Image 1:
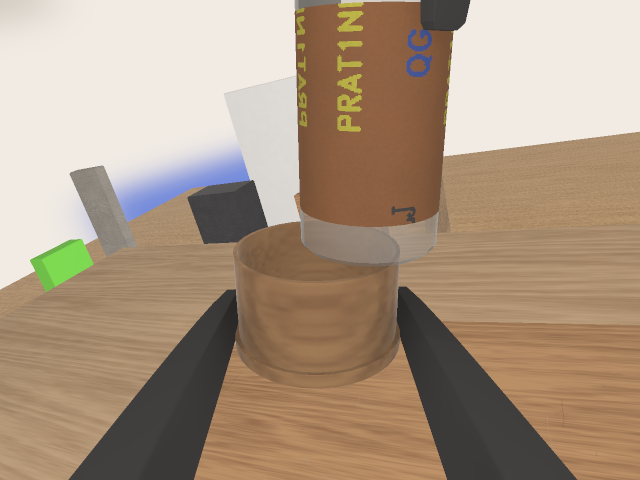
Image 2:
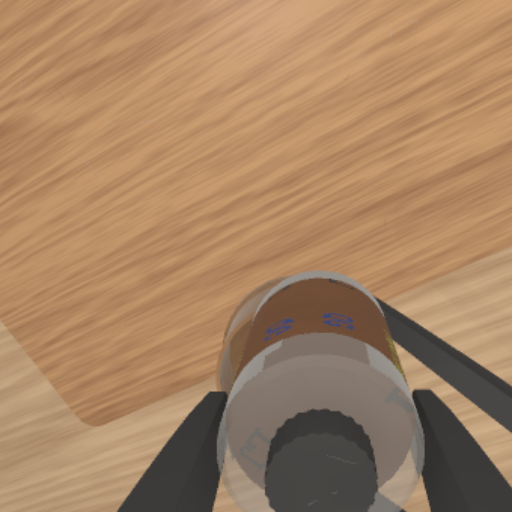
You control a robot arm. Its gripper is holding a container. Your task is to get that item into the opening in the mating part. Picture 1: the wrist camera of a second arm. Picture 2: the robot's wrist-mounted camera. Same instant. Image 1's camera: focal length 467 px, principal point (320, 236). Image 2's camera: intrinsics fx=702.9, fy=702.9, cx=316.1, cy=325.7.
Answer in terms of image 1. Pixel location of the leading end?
(367, 241)

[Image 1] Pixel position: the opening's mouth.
(316, 246)

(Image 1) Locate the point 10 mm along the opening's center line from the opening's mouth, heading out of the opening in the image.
(316, 218)

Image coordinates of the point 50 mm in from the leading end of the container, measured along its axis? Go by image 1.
(371, 90)

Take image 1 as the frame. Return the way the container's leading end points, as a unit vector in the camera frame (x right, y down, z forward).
[0.01, 0.94, 0.35]

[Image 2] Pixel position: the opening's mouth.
(296, 379)

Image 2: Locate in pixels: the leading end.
(319, 335)

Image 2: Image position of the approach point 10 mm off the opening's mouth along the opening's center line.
(295, 390)

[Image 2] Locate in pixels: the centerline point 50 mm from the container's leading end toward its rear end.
(319, 389)

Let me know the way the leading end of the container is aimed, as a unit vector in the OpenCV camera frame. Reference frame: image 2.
[0.00, -0.28, 0.96]

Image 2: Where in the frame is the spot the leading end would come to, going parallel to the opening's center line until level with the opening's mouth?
(319, 335)

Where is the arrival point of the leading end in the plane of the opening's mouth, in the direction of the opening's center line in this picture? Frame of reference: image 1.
(367, 242)

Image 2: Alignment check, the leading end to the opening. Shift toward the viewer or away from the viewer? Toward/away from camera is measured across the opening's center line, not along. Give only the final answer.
away

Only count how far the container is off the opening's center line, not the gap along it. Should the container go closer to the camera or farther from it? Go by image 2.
Farther

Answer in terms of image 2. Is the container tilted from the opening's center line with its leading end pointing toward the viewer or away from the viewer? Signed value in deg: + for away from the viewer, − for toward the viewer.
0

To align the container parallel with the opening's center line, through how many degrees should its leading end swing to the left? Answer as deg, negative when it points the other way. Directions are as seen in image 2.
0
